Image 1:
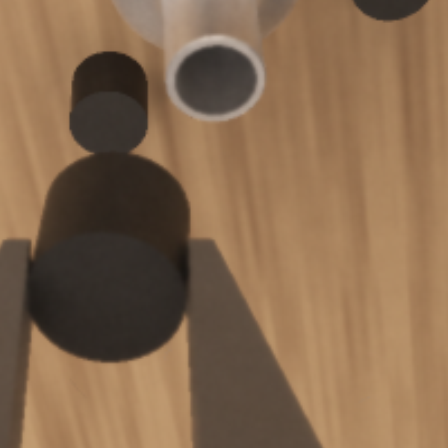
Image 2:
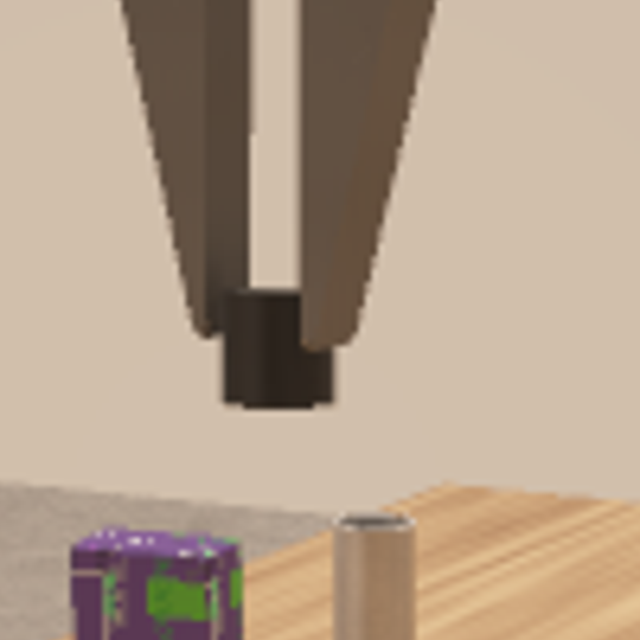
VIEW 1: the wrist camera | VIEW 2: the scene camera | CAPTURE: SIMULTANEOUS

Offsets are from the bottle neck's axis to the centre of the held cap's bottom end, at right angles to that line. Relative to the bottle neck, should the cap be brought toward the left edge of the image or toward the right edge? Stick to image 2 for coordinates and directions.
It should be brought toward the right edge.
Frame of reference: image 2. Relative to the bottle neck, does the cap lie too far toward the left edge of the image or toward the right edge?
It lies too far toward the left edge.
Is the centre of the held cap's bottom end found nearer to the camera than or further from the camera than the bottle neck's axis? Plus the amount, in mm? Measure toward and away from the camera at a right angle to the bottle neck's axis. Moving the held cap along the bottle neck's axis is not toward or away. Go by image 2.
1.2 mm further
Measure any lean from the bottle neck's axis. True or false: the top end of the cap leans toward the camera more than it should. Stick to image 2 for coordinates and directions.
False
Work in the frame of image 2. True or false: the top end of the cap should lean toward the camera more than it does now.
True
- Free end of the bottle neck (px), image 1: (215, 80)
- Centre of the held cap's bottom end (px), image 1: (117, 213)
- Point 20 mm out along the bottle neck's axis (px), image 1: (225, 183)
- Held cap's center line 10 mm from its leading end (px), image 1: (110, 266)
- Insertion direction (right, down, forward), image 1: [0.00, -0.59, 0.80]
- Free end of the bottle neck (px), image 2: (375, 520)
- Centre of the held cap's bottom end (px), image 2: (279, 404)
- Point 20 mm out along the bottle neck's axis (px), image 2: (374, 378)
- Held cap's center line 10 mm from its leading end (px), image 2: (279, 332)
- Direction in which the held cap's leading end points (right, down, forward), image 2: [0.00, 1.00, 0.10]
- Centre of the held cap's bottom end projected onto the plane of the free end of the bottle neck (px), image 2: (280, 519)
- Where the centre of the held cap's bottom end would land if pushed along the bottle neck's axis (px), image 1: (118, 130)
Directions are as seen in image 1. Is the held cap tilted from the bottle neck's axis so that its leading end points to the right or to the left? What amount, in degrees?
3 degrees right
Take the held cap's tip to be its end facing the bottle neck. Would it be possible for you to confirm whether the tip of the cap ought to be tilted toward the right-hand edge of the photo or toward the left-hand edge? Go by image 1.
It ought to be tilted toward the left-hand edge.
